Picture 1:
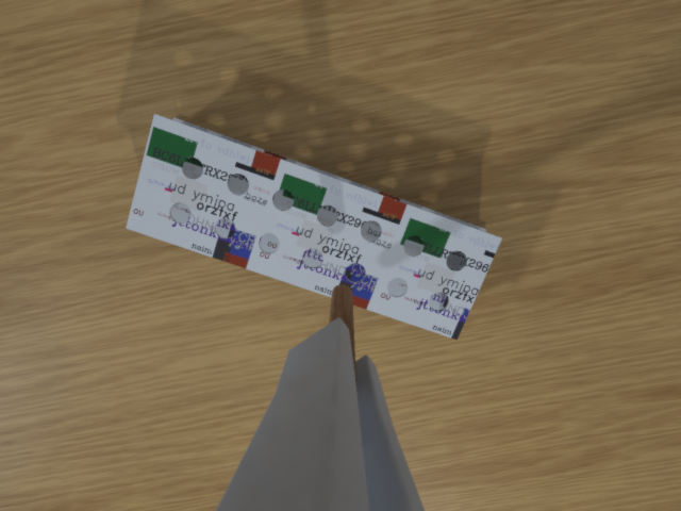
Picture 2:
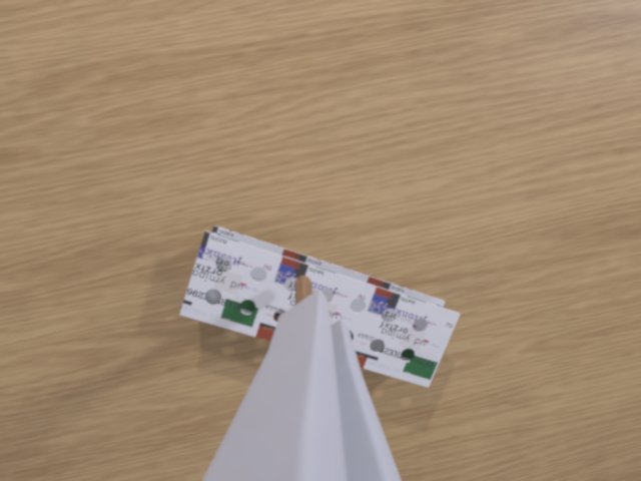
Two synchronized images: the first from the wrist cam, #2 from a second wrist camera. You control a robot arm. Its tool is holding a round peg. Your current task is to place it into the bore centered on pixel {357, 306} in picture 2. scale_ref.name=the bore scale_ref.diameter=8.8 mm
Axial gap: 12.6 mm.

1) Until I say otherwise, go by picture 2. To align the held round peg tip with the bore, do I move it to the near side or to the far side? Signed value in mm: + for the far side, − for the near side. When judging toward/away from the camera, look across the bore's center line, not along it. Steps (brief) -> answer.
Picture 2: tip at (303,283), bore at (357,306)
Picture 1: tip at (342,293), bore at (269,243)
Let g be the gap along the axis, d the offset away from picture 2's camera, and s the offset to the right in picture 2
s ≈ -24.2 mm
In picture 2 it looks -21.9 mm out along the axis: 0.39 g + 0.91 d + 0.14 s = -21.9
In picture 1 it looks -1.5 mm out along the axis: 0.26 g - 0.56 d + 0.79 s = -1.5
Solving: g = 12.5 mm, d = -25.7 mm
Answer: 25.7

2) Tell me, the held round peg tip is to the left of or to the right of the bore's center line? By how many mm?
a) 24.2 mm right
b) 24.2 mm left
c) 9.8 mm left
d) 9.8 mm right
b

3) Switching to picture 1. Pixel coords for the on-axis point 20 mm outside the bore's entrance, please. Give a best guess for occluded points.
(260,254)

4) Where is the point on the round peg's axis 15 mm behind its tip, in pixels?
(341,306)

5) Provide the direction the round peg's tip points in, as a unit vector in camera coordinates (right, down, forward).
[0.01, -0.23, 0.97]

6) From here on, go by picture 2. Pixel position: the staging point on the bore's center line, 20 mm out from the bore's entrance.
(364,320)

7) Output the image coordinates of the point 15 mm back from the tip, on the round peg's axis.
(304,292)

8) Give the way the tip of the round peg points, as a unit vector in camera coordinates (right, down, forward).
[-0.08, -0.17, 0.98]

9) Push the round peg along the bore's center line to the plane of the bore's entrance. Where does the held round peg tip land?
(302,276)

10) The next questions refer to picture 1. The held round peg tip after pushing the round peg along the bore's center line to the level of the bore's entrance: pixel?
(342,284)

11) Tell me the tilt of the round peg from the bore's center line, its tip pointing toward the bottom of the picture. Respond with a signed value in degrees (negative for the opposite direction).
0

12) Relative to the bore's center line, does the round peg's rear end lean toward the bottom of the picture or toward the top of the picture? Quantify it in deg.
0°
